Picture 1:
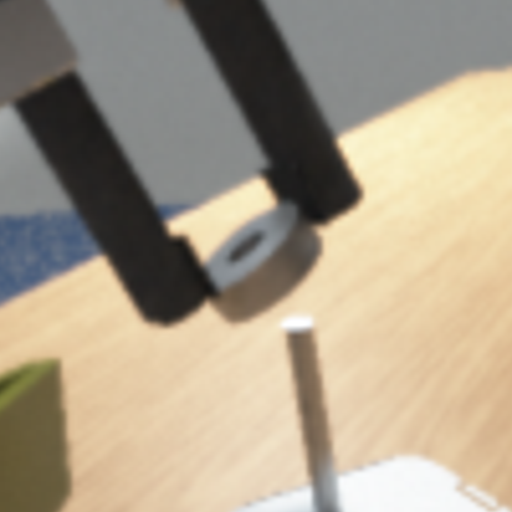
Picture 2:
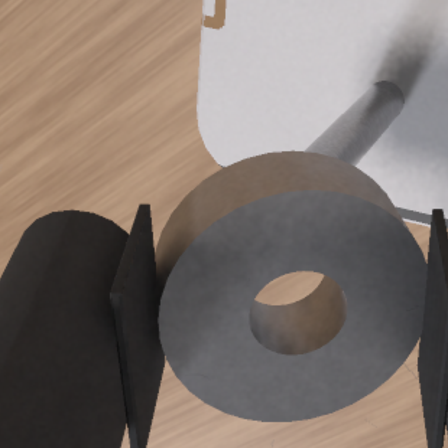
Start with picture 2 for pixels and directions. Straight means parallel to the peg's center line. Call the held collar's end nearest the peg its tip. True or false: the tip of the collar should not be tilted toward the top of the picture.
True
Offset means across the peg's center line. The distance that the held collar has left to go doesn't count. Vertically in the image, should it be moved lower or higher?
Higher
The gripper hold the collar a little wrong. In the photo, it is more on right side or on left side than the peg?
Right side
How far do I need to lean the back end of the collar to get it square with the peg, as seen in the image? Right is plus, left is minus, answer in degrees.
-30°
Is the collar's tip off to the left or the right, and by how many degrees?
The left, 30°
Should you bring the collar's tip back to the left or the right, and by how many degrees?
The right, 30°
